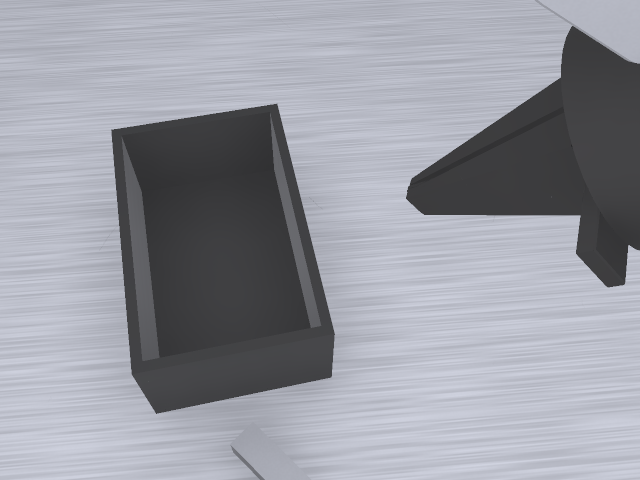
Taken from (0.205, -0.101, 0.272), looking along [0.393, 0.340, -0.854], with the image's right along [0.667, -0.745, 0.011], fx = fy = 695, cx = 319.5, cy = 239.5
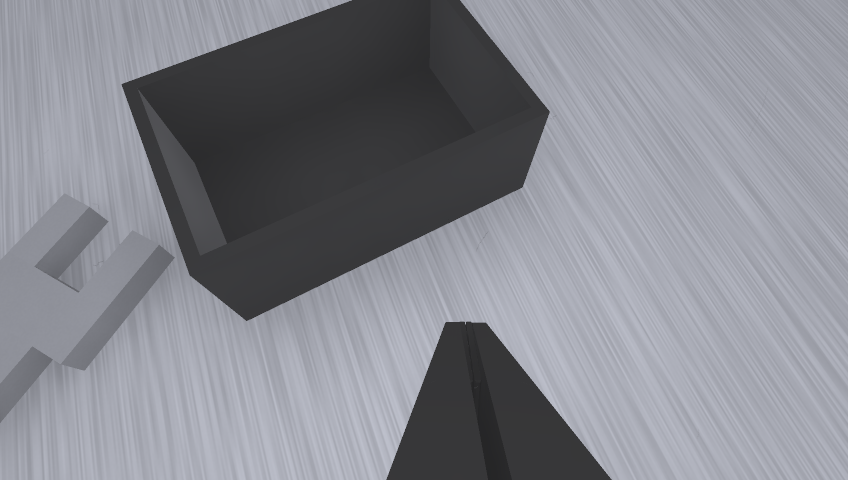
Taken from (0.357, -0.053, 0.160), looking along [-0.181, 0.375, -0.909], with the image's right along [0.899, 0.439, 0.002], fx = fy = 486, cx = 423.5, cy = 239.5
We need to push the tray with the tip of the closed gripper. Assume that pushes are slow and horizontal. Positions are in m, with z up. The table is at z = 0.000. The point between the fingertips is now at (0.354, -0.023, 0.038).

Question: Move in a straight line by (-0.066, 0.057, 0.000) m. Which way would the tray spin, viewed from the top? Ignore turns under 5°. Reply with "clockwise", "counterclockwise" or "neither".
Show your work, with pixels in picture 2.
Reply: The push goes from (464, 341) to (349, 93).
In picture 2, it goes mostly up.
The center of mass is at (345, 149). Projected to the push's height, it's at (335, 110).
The push's line passes right of the center of mass.
Pushing up, right of the center of mass, turns it counterclockwise.
Answer: counterclockwise

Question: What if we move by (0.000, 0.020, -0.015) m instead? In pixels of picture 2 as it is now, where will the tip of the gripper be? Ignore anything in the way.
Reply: (487, 294)

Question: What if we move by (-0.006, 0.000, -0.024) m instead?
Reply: (438, 350)
